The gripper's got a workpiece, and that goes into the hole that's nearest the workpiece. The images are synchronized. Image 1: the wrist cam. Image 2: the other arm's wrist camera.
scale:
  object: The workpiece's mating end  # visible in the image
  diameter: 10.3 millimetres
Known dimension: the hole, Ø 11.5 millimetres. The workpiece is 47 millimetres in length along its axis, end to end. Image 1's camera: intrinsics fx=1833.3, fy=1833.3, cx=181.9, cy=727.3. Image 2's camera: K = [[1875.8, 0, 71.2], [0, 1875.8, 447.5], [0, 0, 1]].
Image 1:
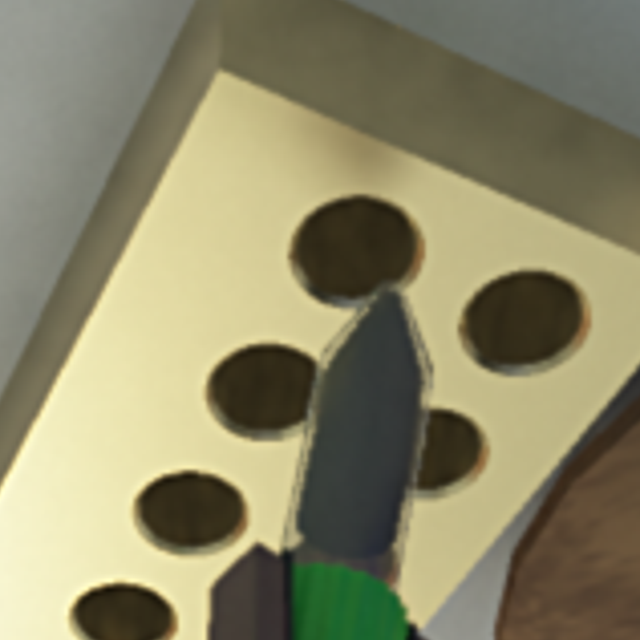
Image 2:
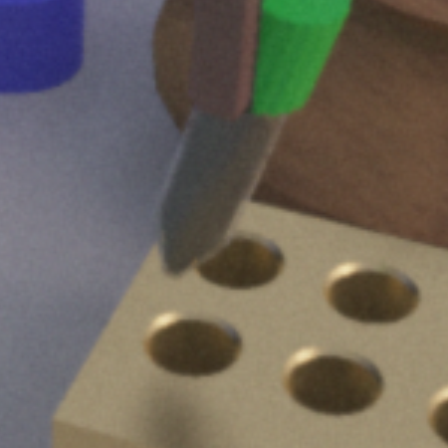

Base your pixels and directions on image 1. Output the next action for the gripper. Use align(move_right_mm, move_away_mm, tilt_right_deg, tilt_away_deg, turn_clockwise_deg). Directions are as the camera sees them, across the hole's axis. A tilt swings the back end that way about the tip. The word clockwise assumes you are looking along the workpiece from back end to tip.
align(-3.0, 2.6, 11, -11, 0)
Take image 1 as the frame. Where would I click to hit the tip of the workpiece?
(391, 291)
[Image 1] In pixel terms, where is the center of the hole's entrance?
(356, 254)
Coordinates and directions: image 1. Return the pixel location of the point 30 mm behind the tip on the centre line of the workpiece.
(339, 565)
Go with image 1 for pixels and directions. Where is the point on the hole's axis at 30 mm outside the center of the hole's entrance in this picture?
(368, 464)
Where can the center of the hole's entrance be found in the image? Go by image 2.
(192, 343)
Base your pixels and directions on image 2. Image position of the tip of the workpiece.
(171, 272)
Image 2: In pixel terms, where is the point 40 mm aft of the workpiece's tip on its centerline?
(272, 36)
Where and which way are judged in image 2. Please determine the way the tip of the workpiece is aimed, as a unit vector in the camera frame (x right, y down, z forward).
[-0.23, 0.58, 0.78]
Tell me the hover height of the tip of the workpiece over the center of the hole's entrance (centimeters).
1.0 cm
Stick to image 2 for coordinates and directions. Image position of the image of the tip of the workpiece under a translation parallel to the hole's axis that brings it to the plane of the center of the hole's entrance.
(168, 330)
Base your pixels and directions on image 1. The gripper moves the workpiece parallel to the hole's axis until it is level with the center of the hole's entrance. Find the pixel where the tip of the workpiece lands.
(386, 228)
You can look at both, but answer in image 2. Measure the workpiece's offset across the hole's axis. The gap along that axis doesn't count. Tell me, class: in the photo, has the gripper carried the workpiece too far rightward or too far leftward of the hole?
It has carried it too far leftward.
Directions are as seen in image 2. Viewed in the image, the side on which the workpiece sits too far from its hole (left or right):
Left
